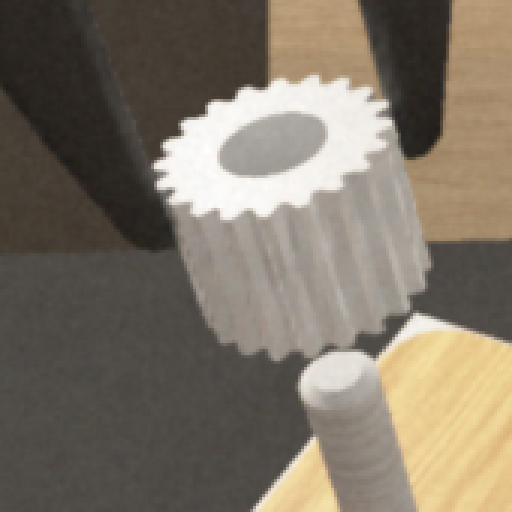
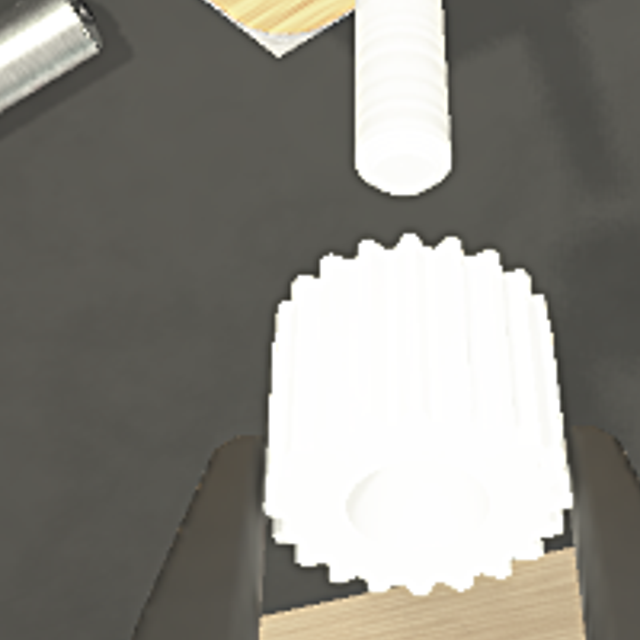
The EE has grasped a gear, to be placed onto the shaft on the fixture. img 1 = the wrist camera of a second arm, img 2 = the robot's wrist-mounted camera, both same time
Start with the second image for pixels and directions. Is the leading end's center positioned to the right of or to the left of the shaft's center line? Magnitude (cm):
0.03 cm right
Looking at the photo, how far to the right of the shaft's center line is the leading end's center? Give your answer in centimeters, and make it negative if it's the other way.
0.03
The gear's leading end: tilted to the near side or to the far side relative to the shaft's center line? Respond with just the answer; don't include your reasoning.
far side
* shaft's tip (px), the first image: (336, 370)
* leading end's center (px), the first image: (316, 285)
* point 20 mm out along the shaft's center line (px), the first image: (297, 240)
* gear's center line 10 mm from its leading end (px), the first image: (293, 209)
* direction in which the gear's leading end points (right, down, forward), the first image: [0.20, 0.75, 0.63]
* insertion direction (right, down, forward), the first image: [0.16, 0.68, 0.71]
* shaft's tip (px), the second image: (404, 174)
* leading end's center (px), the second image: (412, 332)
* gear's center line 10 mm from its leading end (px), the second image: (415, 423)
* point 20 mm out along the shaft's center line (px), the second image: (409, 352)
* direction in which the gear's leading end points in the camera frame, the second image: [-0.01, -0.59, 0.81]
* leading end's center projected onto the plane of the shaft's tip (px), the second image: (408, 194)
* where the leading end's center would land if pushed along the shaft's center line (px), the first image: (347, 386)
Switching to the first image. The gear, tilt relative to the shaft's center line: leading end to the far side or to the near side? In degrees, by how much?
6.0° to the near side
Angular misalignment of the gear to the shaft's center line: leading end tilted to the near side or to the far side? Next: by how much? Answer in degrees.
6.0° to the near side
